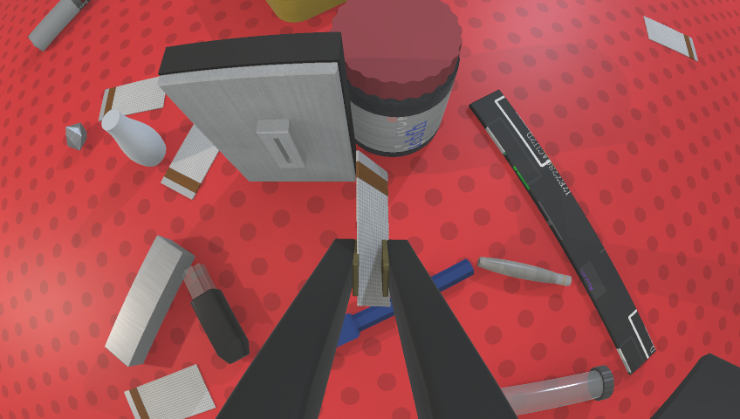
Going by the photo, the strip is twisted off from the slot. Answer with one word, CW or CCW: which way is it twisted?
CCW
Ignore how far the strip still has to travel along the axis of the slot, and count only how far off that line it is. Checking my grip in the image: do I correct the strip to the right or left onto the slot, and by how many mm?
Left, 33.7 mm
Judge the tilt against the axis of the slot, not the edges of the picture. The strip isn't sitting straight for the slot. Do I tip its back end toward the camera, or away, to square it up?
Away
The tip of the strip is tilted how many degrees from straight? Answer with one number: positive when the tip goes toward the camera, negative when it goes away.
-2°
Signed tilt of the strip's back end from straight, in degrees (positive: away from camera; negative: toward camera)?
-2°
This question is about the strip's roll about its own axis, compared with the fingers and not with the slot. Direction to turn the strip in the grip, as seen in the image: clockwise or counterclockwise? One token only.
clockwise
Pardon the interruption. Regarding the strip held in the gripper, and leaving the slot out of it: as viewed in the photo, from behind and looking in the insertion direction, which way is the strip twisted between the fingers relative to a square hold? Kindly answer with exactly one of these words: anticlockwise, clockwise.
anticlockwise
